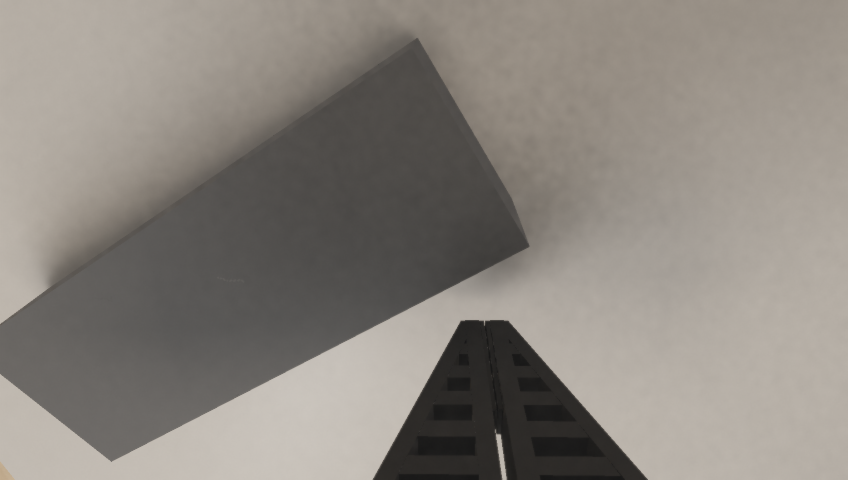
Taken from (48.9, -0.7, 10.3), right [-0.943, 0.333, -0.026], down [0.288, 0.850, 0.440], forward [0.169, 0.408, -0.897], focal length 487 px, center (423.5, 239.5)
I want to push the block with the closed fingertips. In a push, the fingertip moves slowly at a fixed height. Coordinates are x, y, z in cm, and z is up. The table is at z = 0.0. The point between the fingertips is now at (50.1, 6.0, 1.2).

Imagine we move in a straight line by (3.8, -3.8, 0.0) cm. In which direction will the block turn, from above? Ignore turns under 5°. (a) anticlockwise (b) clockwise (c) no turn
a

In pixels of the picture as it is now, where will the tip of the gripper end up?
(258, 234)

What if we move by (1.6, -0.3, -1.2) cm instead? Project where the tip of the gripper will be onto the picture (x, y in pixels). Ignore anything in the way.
(413, 308)
